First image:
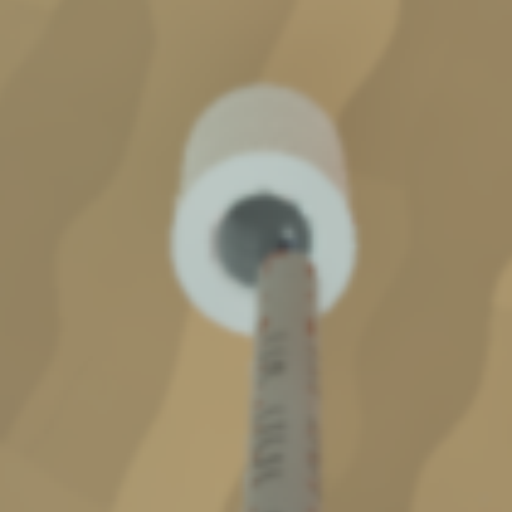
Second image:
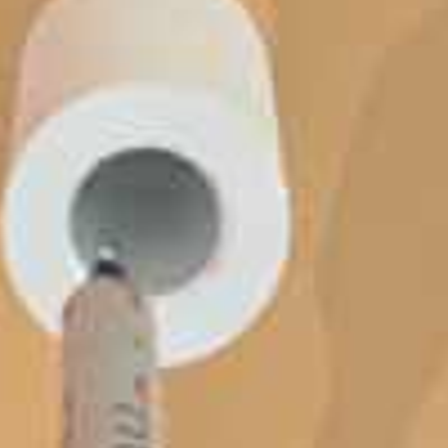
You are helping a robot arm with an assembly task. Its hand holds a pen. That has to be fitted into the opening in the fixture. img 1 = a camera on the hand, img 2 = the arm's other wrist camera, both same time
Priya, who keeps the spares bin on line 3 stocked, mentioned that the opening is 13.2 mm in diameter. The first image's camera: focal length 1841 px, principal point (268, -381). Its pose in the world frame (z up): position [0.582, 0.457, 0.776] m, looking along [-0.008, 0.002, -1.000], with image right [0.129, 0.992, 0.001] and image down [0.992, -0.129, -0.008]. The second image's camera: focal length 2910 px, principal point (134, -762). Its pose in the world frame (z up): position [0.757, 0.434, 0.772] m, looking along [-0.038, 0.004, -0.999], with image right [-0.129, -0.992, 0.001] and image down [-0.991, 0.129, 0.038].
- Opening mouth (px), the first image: (263, 243)
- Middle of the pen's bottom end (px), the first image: (289, 233)
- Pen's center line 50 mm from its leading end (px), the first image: (285, 401)
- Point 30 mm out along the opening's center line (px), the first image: (263, 327)
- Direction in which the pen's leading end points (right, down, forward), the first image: [0.02, -0.03, 1.00]
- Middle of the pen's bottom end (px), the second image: (105, 253)
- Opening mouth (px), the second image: (145, 226)
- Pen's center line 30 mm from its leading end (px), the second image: (110, 393)
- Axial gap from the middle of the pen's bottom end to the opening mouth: 1.3 mm
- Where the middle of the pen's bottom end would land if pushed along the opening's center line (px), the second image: (105, 247)
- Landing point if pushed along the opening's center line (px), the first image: (288, 230)

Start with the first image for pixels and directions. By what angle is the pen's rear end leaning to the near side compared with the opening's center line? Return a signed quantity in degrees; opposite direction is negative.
-2.1

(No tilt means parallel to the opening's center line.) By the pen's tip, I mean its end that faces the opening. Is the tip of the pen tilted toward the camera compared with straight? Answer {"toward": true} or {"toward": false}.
{"toward": true}

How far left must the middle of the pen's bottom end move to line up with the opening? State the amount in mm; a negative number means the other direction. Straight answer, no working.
3.4

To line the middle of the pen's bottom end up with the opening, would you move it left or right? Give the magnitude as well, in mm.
Left, 3.4 mm

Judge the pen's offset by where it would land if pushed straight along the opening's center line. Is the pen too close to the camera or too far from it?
Too close

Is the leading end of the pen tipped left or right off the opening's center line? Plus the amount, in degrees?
Right, 1.2 degrees

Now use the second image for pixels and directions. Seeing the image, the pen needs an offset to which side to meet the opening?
The right
